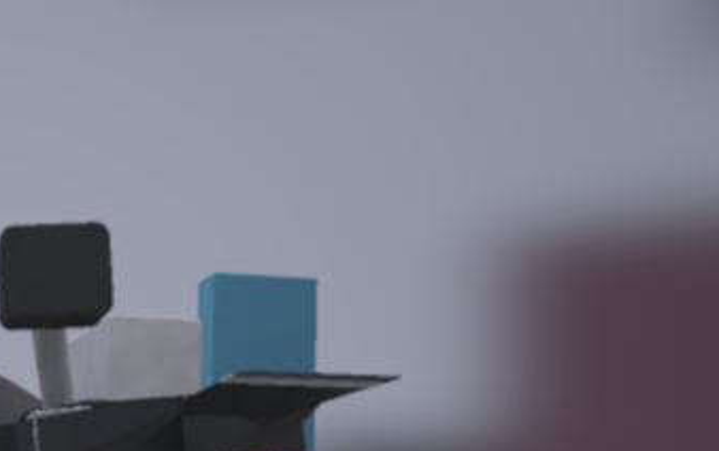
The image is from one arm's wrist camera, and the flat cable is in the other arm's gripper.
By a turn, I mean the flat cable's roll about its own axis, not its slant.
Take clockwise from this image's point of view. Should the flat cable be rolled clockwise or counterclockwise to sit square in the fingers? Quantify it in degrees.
Counterclockwise, 7°
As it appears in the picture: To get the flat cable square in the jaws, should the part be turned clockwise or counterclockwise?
Counterclockwise
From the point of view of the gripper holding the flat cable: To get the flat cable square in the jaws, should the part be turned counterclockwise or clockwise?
Clockwise
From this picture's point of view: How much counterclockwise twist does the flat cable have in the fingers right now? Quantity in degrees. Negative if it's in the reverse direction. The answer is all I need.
-7
